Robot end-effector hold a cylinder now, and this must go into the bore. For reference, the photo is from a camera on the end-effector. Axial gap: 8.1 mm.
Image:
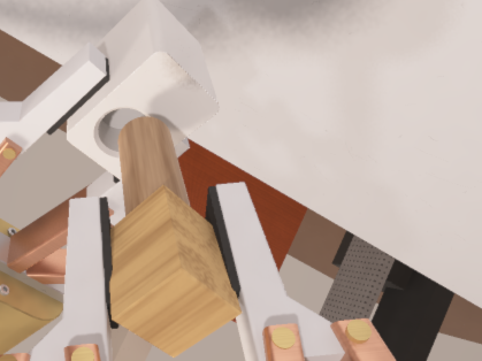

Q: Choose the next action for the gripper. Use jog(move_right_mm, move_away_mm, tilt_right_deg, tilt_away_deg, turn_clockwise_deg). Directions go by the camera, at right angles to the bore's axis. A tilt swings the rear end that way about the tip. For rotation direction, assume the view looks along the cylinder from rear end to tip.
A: jog(-6.2, 2.2, -2, 7, 0)

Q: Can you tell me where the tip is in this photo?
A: (144, 140)

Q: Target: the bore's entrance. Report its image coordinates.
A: (125, 133)

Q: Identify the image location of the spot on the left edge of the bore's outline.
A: (98, 136)

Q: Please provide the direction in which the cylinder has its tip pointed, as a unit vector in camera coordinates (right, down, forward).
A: [-0.07, -0.61, 0.79]

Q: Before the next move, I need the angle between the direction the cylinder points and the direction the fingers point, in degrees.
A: 15

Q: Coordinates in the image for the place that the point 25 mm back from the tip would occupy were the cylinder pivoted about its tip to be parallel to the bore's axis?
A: (150, 192)

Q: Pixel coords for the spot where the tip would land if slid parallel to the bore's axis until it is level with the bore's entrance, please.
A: (142, 126)
